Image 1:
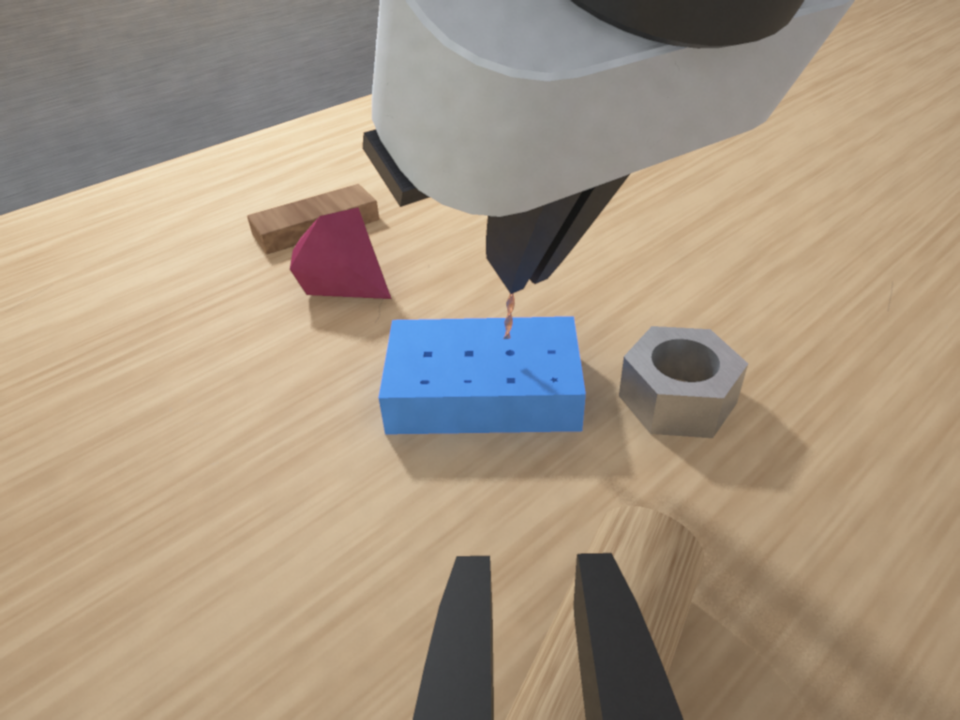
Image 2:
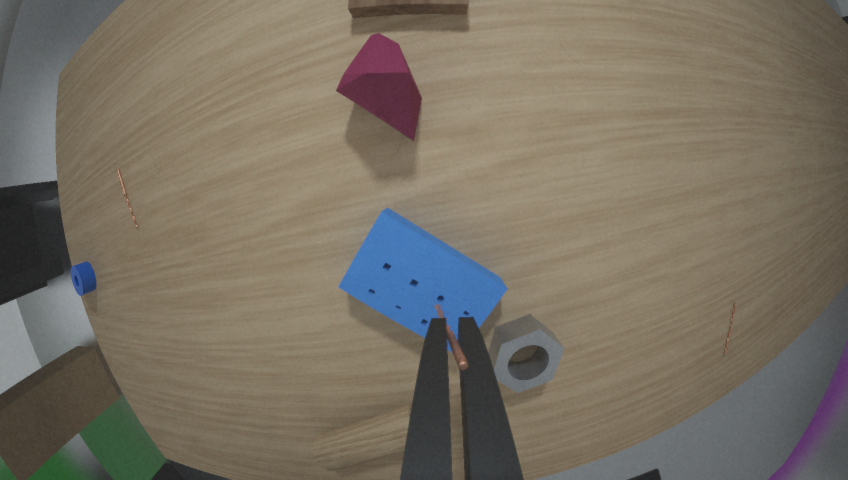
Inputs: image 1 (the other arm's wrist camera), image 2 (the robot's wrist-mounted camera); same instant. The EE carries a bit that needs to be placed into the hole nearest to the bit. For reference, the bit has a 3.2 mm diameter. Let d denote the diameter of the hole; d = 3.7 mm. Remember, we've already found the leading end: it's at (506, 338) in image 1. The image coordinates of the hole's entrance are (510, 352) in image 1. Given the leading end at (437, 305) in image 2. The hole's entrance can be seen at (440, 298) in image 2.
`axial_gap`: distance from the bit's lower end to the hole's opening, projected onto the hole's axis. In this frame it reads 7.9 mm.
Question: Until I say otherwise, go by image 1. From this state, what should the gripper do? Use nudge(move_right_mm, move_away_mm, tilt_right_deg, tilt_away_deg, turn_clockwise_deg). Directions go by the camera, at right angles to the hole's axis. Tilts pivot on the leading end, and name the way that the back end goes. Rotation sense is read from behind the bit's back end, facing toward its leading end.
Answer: nudge(1.2, 1.1, -6, -7, 0)
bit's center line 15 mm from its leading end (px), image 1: (510, 303)
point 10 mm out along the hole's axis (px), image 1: (509, 332)
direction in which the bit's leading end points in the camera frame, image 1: [-0.07, 0.83, 0.56]
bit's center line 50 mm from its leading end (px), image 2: (460, 359)
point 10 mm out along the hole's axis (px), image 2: (441, 306)
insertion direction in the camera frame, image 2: [0.02, -0.18, 0.98]
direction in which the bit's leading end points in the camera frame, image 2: [-0.12, -0.13, 0.98]
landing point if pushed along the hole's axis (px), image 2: (437, 299)
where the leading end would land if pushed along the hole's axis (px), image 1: (507, 354)
